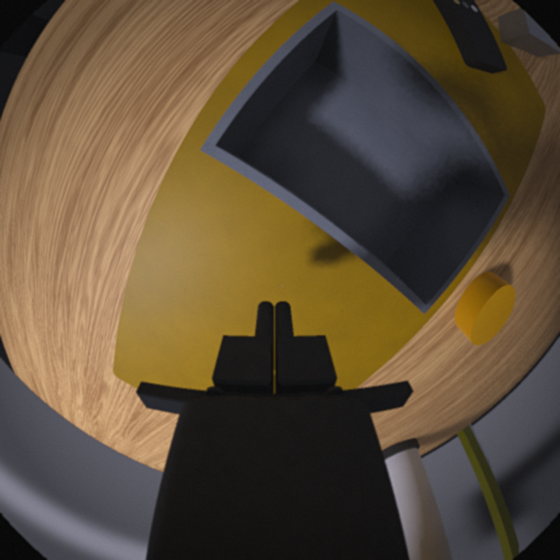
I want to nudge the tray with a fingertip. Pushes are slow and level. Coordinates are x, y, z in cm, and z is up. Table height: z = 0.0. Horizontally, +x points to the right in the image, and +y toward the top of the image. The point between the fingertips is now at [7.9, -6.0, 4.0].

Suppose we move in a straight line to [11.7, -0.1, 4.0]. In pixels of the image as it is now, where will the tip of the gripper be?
[360, 194]

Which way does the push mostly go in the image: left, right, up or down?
up

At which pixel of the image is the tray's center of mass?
[371, 162]

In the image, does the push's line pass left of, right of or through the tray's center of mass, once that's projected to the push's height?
Through it

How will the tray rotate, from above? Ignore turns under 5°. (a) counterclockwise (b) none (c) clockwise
b
